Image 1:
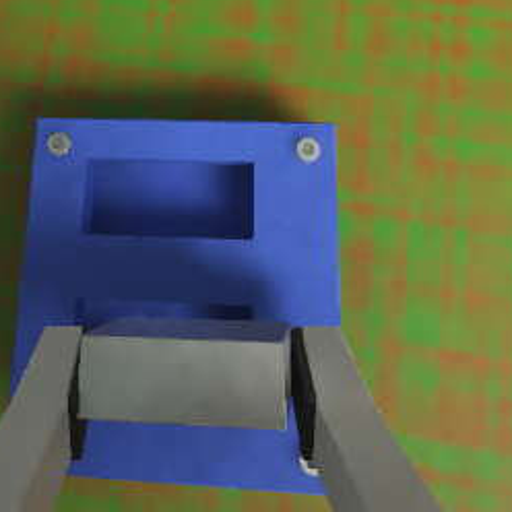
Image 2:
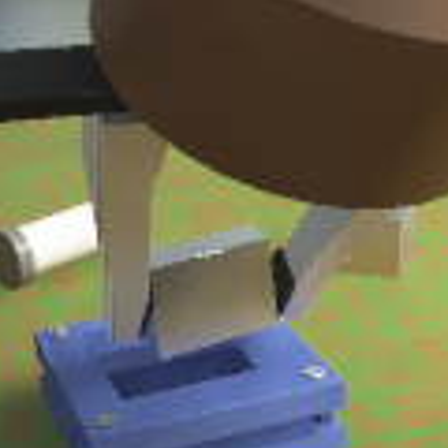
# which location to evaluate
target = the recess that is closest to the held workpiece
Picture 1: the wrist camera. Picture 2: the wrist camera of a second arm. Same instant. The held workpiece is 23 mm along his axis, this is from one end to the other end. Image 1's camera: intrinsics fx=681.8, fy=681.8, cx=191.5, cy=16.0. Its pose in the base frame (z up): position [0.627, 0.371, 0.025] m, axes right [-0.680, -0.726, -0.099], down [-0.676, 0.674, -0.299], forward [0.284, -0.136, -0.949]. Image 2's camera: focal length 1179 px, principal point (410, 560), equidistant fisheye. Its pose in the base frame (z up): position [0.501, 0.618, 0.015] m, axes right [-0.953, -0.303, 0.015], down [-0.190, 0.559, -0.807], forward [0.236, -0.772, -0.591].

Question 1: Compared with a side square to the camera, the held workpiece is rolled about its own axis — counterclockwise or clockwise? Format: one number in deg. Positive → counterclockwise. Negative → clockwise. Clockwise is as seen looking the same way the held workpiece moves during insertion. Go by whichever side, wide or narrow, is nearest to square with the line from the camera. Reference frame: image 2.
17
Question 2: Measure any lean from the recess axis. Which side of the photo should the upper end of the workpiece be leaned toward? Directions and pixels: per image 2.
The right.
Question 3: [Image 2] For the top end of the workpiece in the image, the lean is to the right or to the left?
left
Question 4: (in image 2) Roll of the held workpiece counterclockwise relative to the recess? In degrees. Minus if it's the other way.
2
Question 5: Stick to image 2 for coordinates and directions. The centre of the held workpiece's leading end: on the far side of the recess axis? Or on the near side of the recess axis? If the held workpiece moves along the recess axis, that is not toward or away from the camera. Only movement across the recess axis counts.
far side
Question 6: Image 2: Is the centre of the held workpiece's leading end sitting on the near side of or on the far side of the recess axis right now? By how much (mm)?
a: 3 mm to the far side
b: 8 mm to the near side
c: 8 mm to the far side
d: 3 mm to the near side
a
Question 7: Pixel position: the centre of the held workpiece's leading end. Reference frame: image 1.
(203, 353)
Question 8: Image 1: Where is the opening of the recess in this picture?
(161, 344)
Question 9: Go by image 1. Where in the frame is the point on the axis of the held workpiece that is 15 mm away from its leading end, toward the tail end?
(188, 370)
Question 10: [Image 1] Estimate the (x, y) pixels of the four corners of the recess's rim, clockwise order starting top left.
(76, 297), (252, 306), (252, 395), (69, 383)
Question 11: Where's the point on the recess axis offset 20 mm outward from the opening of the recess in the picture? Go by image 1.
(143, 365)
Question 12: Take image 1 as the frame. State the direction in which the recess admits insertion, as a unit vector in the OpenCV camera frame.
[0.10, 0.30, 0.95]
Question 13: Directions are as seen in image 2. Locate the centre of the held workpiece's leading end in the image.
(212, 334)
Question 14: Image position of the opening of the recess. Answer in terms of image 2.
(181, 371)
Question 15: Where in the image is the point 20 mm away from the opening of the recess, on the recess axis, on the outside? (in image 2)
(174, 294)
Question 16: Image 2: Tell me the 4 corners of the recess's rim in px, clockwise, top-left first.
(106, 374), (236, 345), (257, 369), (122, 400)
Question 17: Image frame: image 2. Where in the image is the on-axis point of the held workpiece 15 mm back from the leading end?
(203, 276)
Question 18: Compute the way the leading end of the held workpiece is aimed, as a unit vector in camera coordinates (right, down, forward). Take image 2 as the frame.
[0.05, 0.78, 0.62]
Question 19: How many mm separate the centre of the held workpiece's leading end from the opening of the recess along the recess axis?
8 mm
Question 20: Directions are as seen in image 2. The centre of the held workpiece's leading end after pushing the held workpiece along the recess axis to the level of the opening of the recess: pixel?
(214, 363)
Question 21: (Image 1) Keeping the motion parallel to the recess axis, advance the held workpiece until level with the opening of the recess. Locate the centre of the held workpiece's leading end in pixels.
(207, 346)
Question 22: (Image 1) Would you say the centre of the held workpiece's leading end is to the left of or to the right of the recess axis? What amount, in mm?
8 mm right
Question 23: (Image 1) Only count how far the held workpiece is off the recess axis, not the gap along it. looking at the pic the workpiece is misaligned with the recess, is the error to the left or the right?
to the right
